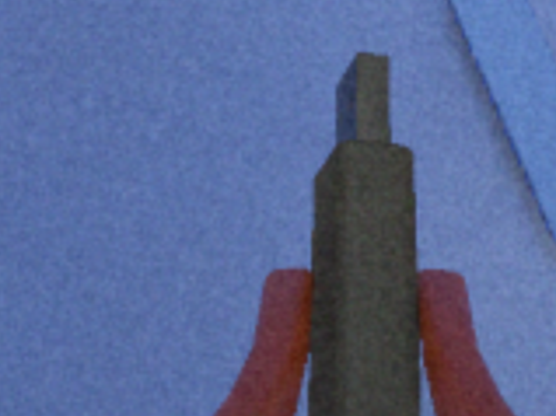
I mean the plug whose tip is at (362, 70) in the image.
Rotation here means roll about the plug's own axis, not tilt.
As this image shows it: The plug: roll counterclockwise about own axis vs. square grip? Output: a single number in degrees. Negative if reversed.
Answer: -15

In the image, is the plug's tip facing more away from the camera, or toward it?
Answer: away

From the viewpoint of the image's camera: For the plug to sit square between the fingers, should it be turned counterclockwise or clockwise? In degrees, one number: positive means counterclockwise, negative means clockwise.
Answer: 15
